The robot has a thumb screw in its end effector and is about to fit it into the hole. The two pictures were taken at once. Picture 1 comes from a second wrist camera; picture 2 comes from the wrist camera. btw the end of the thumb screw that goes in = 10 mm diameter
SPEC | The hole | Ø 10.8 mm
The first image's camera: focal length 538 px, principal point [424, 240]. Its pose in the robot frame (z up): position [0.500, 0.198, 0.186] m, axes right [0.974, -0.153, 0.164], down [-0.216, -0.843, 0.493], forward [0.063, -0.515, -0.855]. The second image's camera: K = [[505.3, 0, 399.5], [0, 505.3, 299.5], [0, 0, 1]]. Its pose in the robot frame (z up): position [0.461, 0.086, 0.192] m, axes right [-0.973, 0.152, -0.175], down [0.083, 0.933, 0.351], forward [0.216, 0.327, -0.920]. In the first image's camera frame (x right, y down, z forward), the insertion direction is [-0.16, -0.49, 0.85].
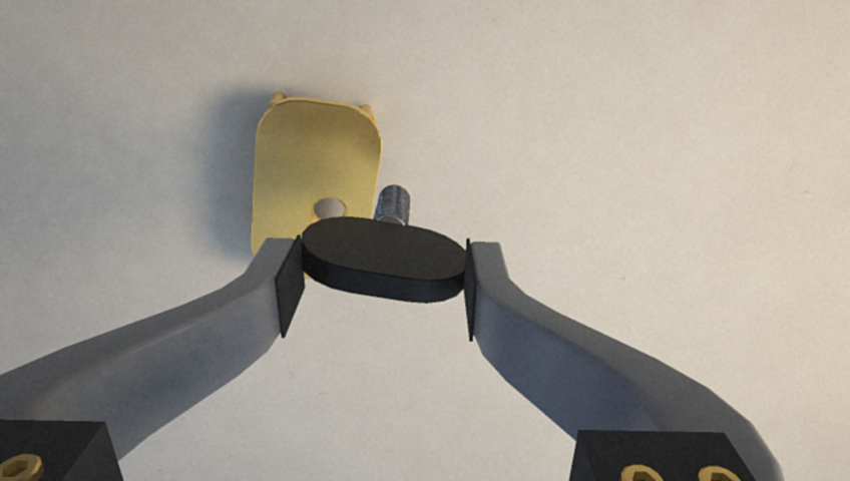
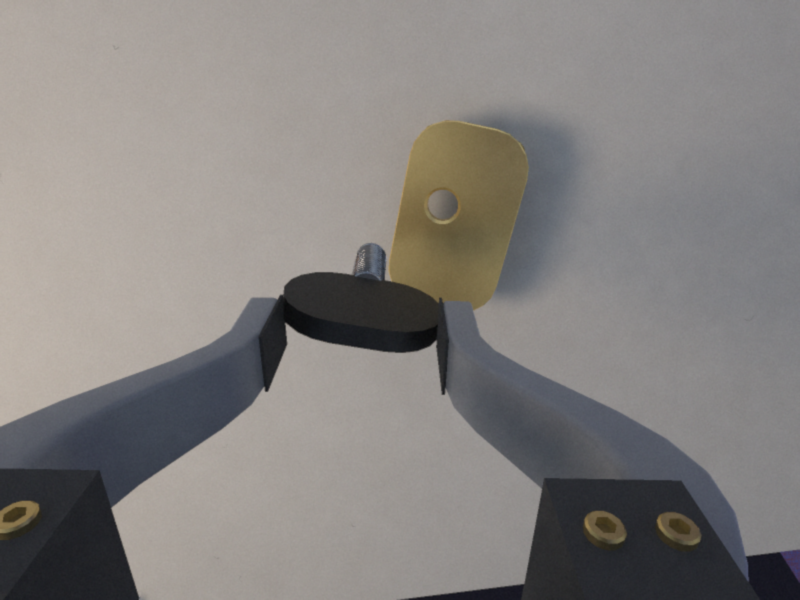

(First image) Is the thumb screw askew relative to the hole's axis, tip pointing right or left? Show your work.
Tip at [394, 199]
50 mm back along its center line: [381, 280]
If it were straight, that would be at [420, 293]
The difference has a component of 36.5 px left
At about 4.46 px/mm, that's 36.5 / 4.46 = 8.2 mm
Its rear end leans asin(8.2 / 50) = 9° that way, so its tip points right
Answer: right

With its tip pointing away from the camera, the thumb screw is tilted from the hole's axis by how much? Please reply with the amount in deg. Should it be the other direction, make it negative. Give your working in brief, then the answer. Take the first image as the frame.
Tip at [394, 199]
50 mm back along its center line: [381, 280]
If it were straight, that would be at [420, 293]
The difference has a component of 16.4 px toward the camera
At about 3.66 px/mm, that's 16.4 / 3.66 = 4.5 mm
Its rear end leans asin(4.5 / 50) = 5° that way, so its tip points away from the camera
Answer: 5

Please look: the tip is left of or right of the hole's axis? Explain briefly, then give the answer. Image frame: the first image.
Tip at [394, 199], hole at [329, 213]
Gap along the axis ≈ 20.5 mm
Pushed straight in, it lands at [387, 173]
Its miss has a component of 63.0 px right
Scale that way ≈ 2.94 px/mm
Offset = 63.0 / 2.94 = 21.4 mm
Answer: right

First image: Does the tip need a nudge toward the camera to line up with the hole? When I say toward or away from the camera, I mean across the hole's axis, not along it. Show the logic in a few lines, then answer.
Tip at [394, 199], hole at [329, 213]
Gap along the axis ≈ 20.5 mm
Pushed straight in, it lands at [387, 173]
Its miss has a component of 32.3 px toward the camera
Scale that way ≈ 2.67 px/mm
Offset = 32.3 / 2.67 = 12.1 mm
Answer: no
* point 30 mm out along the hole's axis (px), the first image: [330, 258]
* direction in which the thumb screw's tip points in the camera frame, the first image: [0.01, -0.43, 0.90]
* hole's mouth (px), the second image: [442, 205]
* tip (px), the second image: [371, 256]
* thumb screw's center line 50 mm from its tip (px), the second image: [359, 331]
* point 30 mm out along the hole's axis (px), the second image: [432, 224]
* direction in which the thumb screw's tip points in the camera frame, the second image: [0.01, -0.43, 0.90]
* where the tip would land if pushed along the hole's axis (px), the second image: [384, 241]

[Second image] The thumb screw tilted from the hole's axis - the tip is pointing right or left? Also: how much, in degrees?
left, 10°

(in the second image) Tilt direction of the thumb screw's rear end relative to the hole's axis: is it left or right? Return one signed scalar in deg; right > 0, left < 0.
10

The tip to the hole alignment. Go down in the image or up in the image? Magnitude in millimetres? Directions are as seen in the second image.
up, 13.4 mm

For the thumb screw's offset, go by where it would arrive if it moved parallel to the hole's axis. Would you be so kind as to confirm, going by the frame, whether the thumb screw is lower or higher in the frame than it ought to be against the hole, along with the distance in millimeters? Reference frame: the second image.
Lower, 13.4 mm
